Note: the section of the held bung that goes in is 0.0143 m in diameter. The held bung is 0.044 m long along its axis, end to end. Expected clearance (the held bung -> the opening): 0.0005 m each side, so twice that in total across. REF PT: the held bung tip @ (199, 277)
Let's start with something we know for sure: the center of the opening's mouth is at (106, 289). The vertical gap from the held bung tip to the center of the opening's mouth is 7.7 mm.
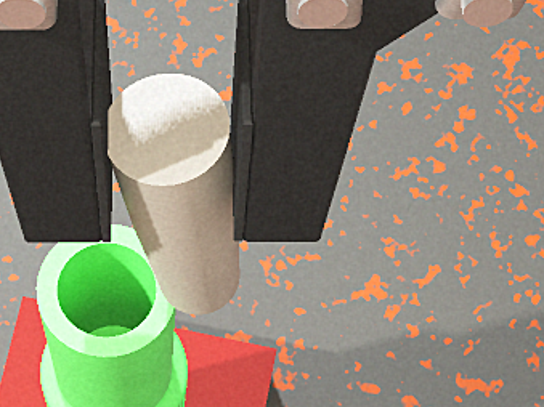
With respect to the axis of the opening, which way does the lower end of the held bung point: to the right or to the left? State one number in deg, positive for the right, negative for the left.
7
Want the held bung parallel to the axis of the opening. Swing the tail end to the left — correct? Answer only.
No
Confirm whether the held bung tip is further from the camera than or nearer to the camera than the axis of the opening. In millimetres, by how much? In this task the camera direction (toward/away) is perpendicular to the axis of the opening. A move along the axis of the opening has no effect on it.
0.6 mm nearer
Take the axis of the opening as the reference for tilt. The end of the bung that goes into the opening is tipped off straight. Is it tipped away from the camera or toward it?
toward
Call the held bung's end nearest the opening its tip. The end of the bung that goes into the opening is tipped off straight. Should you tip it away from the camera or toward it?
away
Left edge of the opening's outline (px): (57, 289)
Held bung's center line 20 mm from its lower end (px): (186, 217)
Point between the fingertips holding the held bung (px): (172, 177)
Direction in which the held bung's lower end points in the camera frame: [0.11, 0.35, 0.93]
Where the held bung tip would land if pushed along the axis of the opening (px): (197, 293)
